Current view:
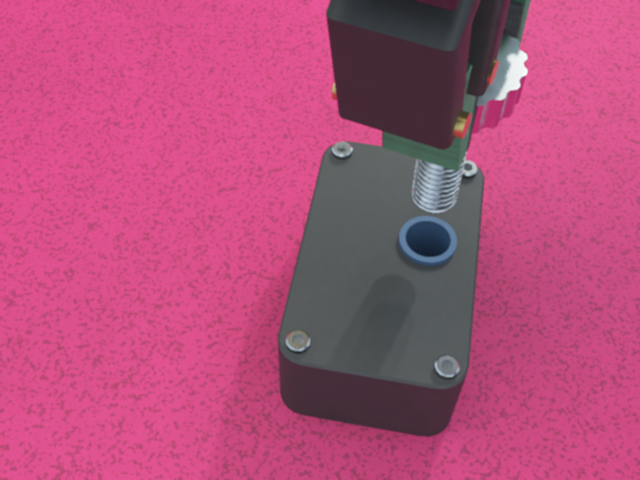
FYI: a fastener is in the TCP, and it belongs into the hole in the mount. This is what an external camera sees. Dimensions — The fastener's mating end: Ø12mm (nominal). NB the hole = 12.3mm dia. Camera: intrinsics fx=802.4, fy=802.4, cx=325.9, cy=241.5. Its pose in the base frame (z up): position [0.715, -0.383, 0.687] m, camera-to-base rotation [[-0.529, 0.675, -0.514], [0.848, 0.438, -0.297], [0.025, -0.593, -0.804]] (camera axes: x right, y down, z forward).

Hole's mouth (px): (428, 238)
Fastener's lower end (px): (433, 196)
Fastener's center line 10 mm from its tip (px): (438, 171)
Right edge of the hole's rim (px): (450, 243)
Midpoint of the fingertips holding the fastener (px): (454, 94)
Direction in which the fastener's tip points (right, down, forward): [0.00, 0.58, 0.82]
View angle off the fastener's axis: 39°
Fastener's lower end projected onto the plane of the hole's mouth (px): (427, 227)
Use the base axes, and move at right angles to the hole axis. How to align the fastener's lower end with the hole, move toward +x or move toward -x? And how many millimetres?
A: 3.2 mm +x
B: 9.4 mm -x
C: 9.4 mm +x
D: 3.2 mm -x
A
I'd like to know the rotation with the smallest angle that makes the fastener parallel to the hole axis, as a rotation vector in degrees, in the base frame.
[0, -2, 0]
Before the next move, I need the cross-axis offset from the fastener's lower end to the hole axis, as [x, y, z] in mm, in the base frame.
[3.2, 1.9, 0.0]
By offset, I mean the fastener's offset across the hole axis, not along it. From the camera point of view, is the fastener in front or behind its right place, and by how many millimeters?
Behind, 3.7 mm
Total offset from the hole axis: 3.8 mm
